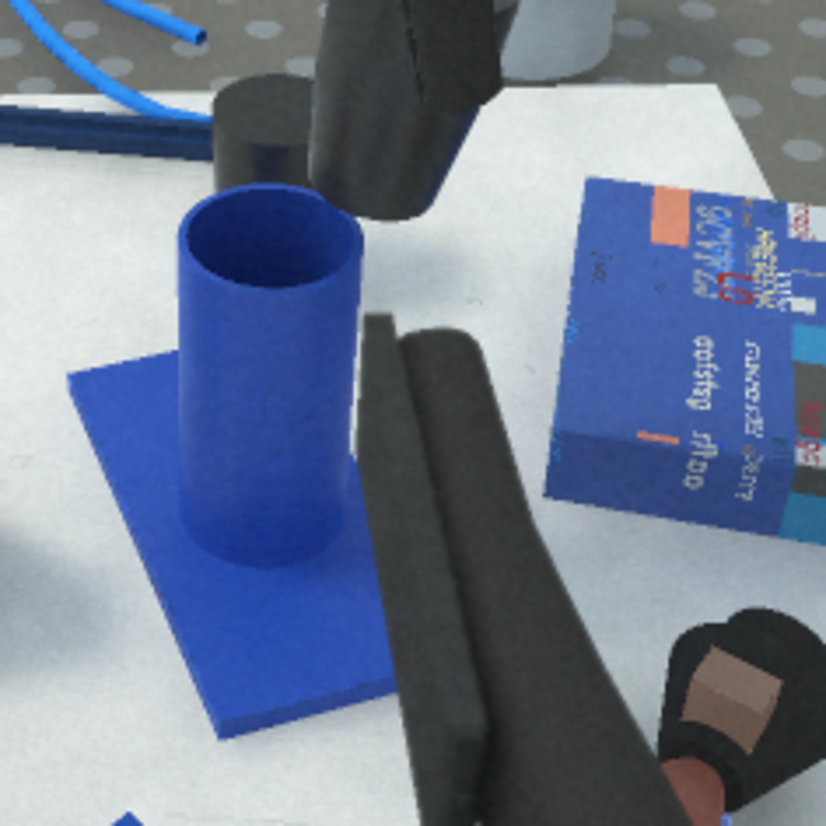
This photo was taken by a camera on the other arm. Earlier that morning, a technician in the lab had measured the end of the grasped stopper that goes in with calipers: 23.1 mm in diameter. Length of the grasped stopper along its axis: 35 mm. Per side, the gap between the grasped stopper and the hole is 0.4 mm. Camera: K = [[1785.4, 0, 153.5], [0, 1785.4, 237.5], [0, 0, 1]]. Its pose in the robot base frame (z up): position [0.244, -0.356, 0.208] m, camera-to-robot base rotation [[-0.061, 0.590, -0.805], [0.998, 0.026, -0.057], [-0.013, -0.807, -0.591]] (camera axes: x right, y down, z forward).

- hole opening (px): [270, 236]
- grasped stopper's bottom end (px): [371, 181]
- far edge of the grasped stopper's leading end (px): [372, 144]
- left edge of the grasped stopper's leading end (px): [307, 169]
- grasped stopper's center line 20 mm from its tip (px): [405, 61]
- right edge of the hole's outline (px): [355, 240]
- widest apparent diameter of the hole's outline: 169 px
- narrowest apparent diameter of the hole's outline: 99 px
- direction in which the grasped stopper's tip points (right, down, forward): [-0.15, 0.77, 0.62]
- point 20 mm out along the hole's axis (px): [274, 117]
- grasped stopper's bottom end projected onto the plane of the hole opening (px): [368, 227]
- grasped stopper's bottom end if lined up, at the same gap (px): [272, 189]
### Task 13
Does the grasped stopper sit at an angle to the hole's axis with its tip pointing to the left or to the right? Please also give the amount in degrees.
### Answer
left, 9.3°
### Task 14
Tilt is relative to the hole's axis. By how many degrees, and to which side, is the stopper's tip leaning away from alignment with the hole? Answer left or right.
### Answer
9.3 degrees, left
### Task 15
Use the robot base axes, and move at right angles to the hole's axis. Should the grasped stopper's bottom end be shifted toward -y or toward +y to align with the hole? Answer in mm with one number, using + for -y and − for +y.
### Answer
13.9
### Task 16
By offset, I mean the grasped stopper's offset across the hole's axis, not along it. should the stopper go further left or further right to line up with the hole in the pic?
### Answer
further left
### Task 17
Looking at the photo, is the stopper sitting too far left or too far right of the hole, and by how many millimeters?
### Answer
Too far right, 13.8 mm
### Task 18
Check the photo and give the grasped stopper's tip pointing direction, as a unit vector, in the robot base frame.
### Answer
[-0.03, -0.16, -0.99]
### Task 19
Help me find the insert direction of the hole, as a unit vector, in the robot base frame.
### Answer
[0.00, 0.00, -1.00]
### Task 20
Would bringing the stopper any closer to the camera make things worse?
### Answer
No
